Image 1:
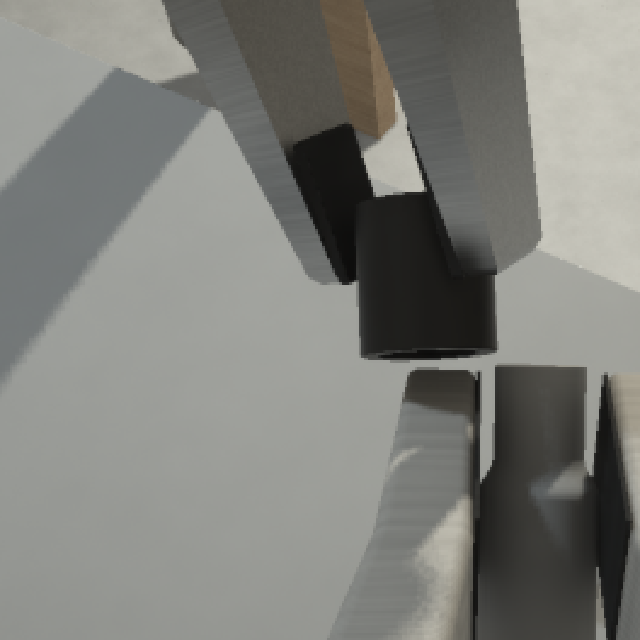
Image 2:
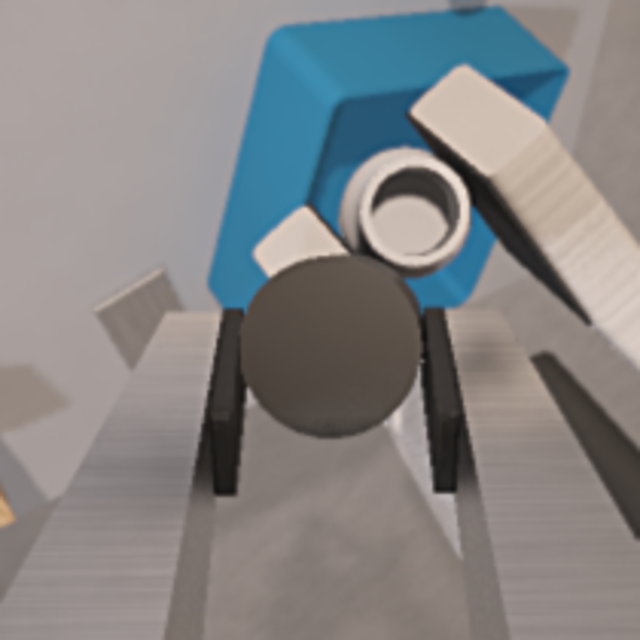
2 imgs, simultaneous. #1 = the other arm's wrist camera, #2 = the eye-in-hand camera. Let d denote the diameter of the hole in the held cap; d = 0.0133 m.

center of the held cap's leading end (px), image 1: (429, 354)
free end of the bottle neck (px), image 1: (540, 365)
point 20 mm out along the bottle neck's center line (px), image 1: (543, 218)
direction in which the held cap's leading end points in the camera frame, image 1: [0.05, 1.00, -0.06]
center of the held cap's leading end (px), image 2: (346, 333)
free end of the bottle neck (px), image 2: (415, 211)
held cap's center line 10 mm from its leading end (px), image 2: (338, 340)
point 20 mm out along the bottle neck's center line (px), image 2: (428, 207)
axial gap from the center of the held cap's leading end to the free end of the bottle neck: 1 mm
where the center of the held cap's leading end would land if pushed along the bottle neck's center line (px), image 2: (345, 332)
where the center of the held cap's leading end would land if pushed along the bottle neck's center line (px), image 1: (429, 362)
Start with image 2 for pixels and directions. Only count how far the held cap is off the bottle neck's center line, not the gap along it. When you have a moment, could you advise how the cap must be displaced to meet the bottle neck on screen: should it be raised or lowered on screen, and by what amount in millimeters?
Raised, 14 mm
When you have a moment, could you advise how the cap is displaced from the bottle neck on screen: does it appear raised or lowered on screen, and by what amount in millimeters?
Lowered, 14 mm
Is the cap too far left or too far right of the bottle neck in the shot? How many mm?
Left, 8 mm
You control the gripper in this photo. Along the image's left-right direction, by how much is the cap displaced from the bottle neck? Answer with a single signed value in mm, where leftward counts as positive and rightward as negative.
+8 mm
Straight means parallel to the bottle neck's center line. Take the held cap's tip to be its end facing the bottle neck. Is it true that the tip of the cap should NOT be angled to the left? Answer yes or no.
no
